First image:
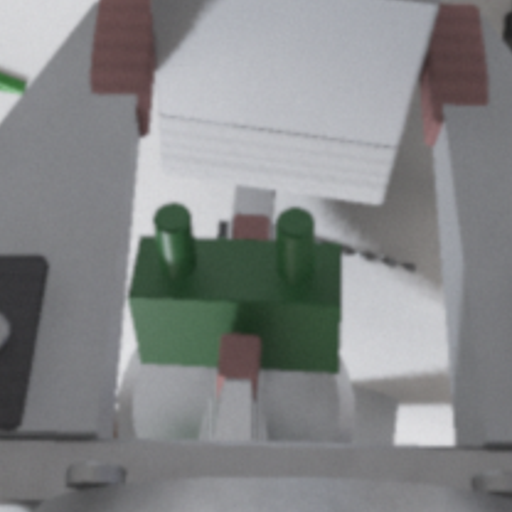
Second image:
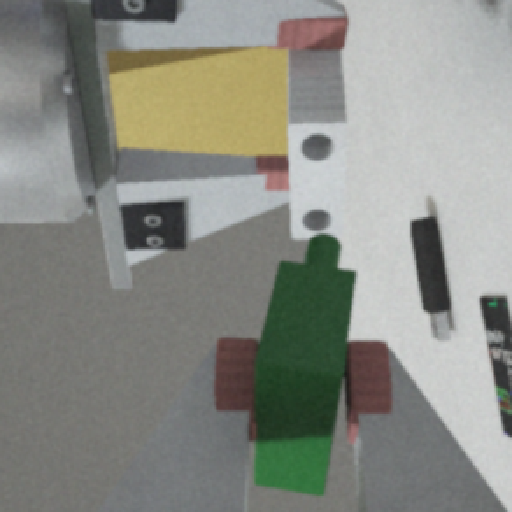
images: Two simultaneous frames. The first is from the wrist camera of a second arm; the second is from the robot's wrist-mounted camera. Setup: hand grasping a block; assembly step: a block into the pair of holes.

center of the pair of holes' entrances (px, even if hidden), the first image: (276, 154)
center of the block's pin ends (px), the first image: (233, 218)
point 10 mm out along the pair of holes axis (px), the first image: (272, 186)
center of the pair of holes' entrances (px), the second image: (317, 186)
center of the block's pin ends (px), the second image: (321, 282)
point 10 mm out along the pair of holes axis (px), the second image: (318, 217)
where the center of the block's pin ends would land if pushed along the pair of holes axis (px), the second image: (318, 206)
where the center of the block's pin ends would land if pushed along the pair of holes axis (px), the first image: (236, 147)

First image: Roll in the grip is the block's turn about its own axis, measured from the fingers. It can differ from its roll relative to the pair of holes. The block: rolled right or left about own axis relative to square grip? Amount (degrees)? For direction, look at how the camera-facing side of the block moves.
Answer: 0°

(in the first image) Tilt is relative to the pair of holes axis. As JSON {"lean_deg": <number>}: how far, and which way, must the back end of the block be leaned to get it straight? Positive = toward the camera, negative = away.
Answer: {"lean_deg": -9}

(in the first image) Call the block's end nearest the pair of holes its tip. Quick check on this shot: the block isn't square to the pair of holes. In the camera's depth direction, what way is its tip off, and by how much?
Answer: Away from the camera, 9°

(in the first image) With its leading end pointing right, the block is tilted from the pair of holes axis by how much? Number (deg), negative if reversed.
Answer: -5

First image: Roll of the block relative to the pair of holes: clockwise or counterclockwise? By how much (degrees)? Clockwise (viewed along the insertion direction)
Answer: clockwise, 3°

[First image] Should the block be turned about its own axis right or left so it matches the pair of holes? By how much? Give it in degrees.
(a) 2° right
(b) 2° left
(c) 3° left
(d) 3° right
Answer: c

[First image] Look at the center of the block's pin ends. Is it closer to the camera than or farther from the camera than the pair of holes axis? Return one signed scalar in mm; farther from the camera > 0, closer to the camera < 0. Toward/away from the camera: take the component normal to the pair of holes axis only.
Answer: 1

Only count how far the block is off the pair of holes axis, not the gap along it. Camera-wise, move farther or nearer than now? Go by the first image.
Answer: Nearer
